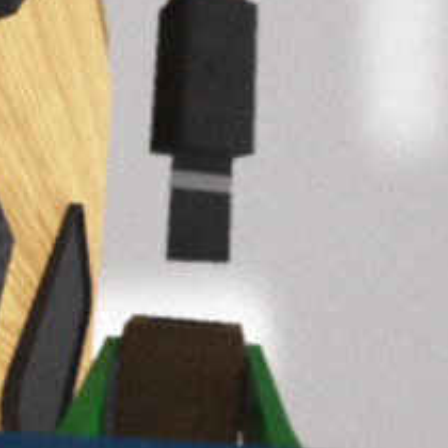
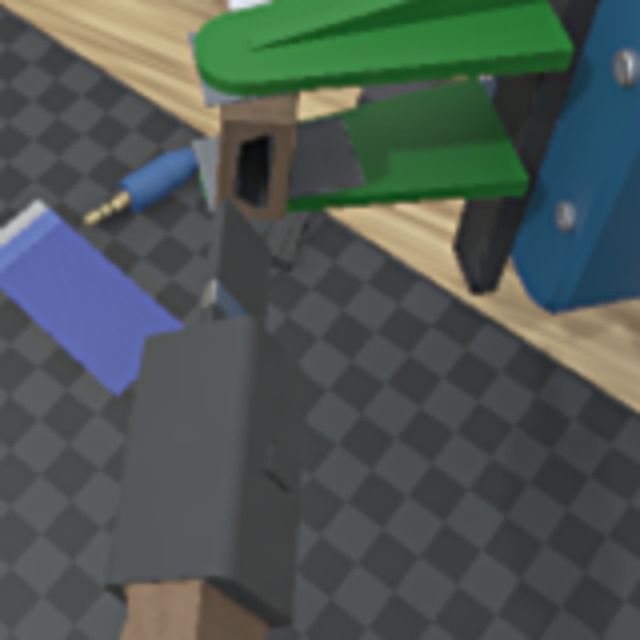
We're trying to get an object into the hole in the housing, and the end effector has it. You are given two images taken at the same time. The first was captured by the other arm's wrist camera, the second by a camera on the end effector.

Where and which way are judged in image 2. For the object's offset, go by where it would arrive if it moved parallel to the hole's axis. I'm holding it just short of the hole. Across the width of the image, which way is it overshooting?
To the left.

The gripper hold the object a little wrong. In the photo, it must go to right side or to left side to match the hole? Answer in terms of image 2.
Right side

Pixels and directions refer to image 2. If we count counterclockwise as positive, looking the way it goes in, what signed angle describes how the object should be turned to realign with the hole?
-31.0°

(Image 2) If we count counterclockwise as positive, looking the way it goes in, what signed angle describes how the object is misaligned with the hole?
31.0°

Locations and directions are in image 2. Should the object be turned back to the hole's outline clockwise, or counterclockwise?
clockwise

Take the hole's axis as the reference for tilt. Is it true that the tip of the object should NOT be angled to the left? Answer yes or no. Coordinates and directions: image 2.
no

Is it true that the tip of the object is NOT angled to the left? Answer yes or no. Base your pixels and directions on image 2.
yes

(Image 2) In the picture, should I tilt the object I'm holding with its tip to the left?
Yes

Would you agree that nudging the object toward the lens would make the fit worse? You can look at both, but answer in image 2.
Yes

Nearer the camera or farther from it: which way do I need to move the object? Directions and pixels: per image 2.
Farther from it.
